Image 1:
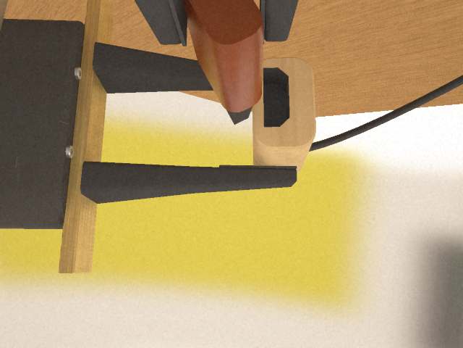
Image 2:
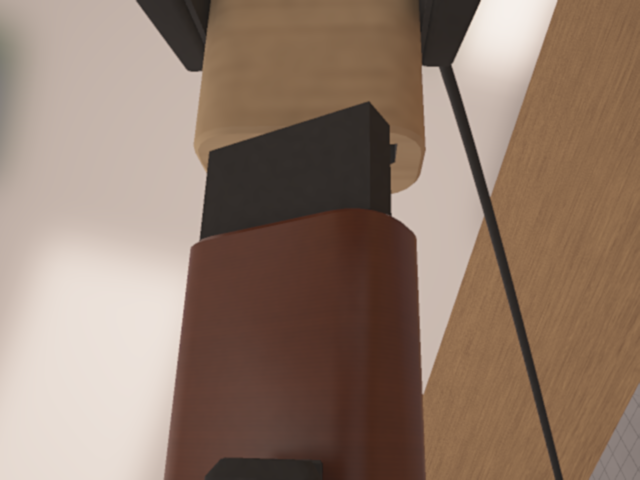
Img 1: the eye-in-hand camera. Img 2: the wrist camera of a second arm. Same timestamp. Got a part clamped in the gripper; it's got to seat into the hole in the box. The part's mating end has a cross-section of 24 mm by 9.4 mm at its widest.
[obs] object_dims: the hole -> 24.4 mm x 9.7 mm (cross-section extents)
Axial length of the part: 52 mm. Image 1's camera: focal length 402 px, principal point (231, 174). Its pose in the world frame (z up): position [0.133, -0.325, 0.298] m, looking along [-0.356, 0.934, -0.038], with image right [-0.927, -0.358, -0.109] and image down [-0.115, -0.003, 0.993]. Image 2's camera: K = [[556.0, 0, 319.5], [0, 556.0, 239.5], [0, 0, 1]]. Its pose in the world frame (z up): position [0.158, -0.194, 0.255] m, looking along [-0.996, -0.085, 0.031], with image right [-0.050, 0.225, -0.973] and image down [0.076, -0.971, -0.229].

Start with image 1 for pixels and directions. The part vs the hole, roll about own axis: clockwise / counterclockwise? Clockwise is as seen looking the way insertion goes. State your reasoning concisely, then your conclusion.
Across its tip, its midline runs from (219, 97) to (242, 86)
Matched to the hole, that would run from (218, 92) to (243, 91)
So it's rolled about 27° counterclockwise
So: counterclockwise
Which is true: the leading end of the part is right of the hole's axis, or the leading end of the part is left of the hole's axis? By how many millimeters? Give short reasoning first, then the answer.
Tip at (231, 92), hole at (276, 96)
Gap along the axis ≈ 6.9 mm
Pushed straight in, it lands at (232, 100)
Its miss has a component of 44.2 px left
Scale that way ≈ 2.63 px/mm
Offset = 44.2 / 2.63 = 16.8 mm
So: left, 16.8 mm
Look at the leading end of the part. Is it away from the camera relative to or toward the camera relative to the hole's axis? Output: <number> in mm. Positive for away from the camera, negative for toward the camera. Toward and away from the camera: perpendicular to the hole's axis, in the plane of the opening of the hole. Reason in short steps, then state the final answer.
Image 1: tip at (231, 92), hole at (276, 96)
Image 2: tip at (302, 143), hole at (320, 159)
Let g be the gap along the axis, d the offset away from image 1's camera, and s the offset to the right in image 1
s ≈ -16.8 mm
In image 1 it looks 0.0 mm out along the axis: 0.42 g + 0.9 d + 0.11 s = 0.0
In image 2 it looks -2.0 mm out along the axis: 0.87 g - 0.04 d + 0.48 s = -2.0
Solving: g = 6.9 mm, d = -1.2 mm
So: -1.2
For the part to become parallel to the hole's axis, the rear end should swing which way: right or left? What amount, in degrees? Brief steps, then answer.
Tip at (231, 92)
50 mm back along its center line: (218, 1)
If it were straight, that would be at (218, 1)
The difference has a component of 0.0 px left
At about 4.08 px/mm, that's 0.0 / 4.08 = 0.0 mm
Its rear end leans asin(0.0 / 50) = 0° that way
So: 0°
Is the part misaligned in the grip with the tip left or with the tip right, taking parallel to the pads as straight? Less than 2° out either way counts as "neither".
neither
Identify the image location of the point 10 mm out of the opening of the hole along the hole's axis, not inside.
(277, 84)
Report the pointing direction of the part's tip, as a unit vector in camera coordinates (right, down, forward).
[0.06, 0.24, 0.97]
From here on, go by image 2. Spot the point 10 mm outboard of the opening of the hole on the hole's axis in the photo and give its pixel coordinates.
(319, 216)
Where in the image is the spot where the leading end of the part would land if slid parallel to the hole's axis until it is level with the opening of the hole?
(304, 99)
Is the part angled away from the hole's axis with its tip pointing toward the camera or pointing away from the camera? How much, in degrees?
0°
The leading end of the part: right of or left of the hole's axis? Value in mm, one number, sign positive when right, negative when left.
-2.7
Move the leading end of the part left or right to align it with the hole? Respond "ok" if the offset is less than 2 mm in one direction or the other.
right
